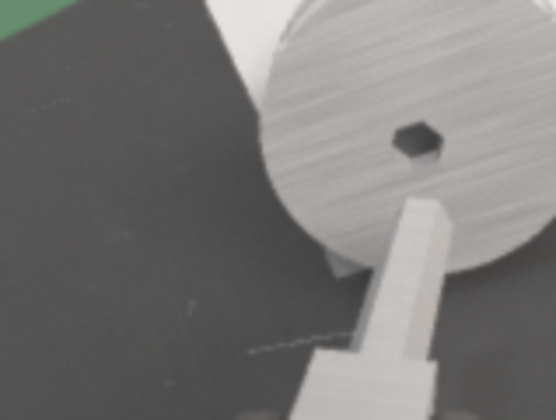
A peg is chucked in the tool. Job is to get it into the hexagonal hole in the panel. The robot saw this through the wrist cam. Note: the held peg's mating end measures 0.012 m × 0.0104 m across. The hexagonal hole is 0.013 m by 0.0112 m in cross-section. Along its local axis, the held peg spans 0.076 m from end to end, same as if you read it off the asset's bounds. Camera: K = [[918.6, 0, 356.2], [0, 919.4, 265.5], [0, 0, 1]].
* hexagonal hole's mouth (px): (416, 147)
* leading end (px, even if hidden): (422, 222)
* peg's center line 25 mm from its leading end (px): (403, 292)
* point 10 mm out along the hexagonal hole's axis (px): (418, 167)
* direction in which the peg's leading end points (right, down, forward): [0.18, -0.52, 0.84]
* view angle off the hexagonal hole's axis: 26°
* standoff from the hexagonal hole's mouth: 33.0 mm
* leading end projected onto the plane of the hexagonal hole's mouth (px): (416, 147)

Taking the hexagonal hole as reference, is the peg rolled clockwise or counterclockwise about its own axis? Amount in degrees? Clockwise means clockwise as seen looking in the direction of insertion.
21° clockwise

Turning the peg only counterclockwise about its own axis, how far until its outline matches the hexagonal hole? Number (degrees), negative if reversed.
+21

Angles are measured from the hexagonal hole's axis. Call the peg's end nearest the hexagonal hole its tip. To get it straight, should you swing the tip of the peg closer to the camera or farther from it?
closer

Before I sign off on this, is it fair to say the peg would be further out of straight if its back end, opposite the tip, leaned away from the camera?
No

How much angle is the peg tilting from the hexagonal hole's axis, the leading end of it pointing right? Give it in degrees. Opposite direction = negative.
+9

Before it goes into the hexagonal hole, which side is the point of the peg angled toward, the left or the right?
It's angled toward the right.
